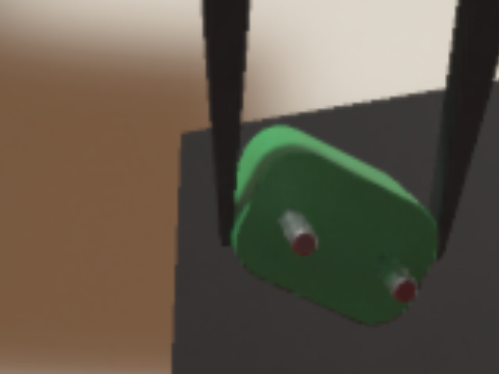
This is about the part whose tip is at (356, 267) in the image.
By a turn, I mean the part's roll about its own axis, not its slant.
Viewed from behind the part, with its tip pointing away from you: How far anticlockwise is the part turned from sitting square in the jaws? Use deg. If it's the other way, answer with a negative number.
21

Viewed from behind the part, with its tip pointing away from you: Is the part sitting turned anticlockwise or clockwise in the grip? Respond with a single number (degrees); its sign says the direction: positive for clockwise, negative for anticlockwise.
-21

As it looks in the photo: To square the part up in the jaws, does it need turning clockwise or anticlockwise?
anticlockwise

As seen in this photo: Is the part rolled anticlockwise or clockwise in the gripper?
clockwise
